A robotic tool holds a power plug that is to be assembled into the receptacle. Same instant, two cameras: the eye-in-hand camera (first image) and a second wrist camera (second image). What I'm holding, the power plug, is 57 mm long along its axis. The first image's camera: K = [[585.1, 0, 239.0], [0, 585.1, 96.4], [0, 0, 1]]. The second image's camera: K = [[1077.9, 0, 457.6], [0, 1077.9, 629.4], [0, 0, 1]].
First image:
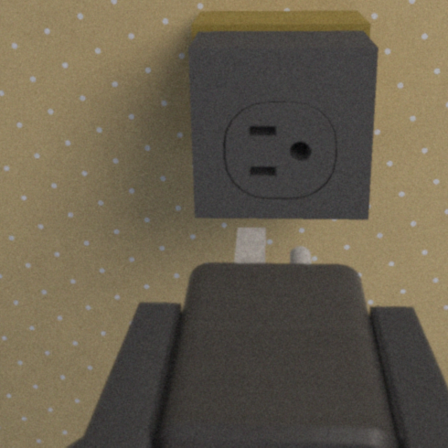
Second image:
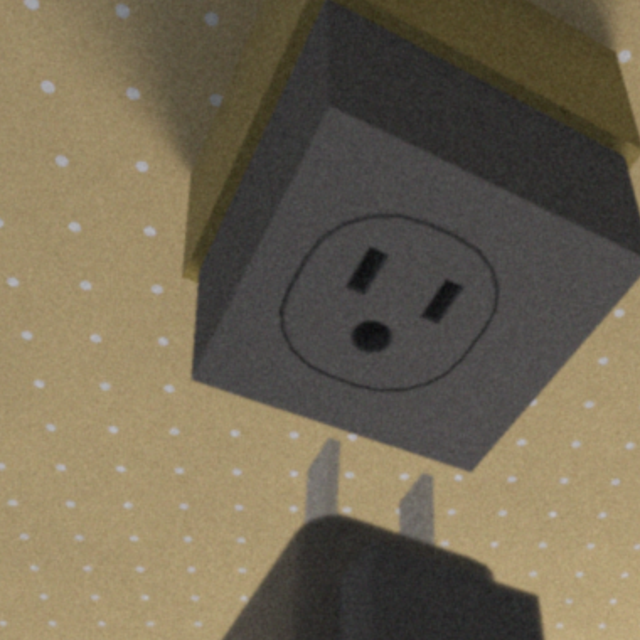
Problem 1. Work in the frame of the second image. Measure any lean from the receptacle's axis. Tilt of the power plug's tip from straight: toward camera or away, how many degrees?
Away, 3°
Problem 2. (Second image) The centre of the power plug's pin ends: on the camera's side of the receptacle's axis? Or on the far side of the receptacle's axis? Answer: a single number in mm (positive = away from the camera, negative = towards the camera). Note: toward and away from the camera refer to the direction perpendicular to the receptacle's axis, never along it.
-6
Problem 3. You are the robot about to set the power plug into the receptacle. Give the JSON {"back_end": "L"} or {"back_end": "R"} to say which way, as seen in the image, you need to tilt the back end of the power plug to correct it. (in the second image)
{"back_end": "R"}
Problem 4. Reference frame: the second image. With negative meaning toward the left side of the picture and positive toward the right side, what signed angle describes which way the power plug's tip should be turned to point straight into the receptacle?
-3°
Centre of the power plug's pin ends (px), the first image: x=274, y=253
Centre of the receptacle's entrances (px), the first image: x=279, y=151
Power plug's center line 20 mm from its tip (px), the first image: x=274, y=313
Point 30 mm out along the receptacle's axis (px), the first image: x=282, y=198
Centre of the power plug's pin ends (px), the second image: x=353, y=495
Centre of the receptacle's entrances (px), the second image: x=389, y=310
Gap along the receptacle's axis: 41 mm
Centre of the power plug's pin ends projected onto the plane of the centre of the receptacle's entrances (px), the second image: x=345, y=279
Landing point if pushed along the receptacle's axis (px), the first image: x=272, y=178
